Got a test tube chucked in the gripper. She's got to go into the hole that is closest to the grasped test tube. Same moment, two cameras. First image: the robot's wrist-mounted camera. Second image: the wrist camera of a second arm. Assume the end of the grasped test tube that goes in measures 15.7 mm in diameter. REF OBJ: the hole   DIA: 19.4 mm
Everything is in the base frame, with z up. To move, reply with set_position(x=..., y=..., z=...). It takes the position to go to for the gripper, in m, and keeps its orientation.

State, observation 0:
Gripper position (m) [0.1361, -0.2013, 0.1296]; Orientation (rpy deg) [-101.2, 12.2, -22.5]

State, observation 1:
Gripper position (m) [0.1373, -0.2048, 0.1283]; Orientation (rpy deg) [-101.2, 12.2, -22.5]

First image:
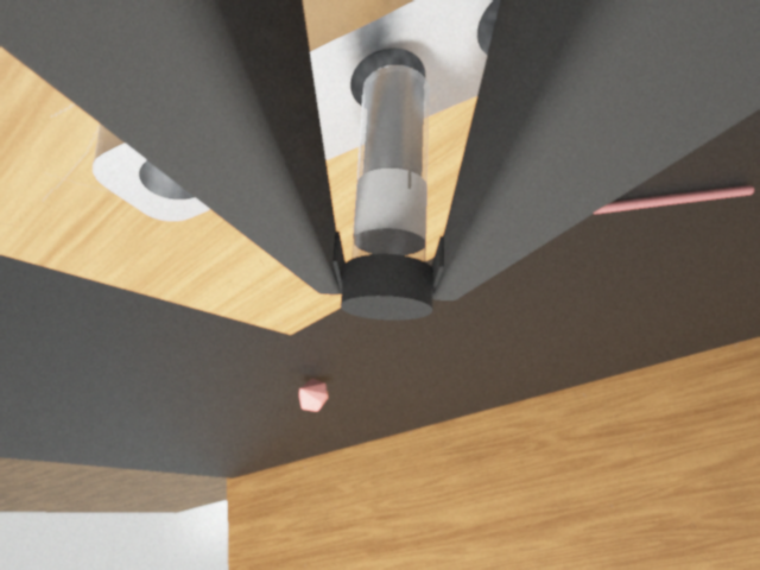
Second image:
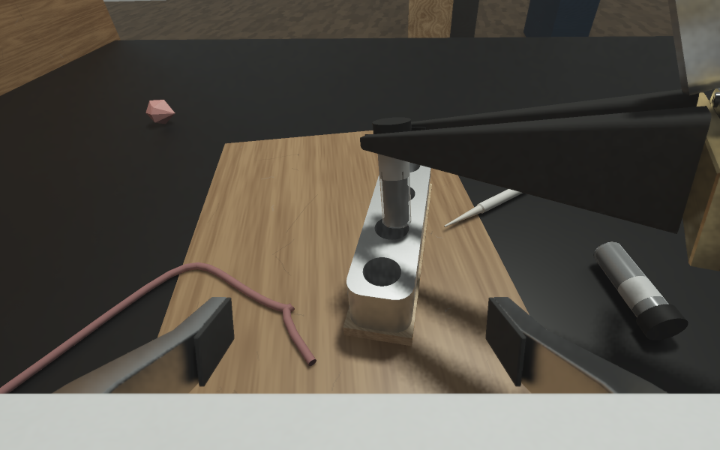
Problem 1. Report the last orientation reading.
[-101.2, 12.2, -22.5]
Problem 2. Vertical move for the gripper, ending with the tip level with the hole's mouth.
set_position(x=0.1373, y=-0.2048, z=0.1221)
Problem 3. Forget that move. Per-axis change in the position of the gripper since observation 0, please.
[0.0012, -0.0035, -0.0013]
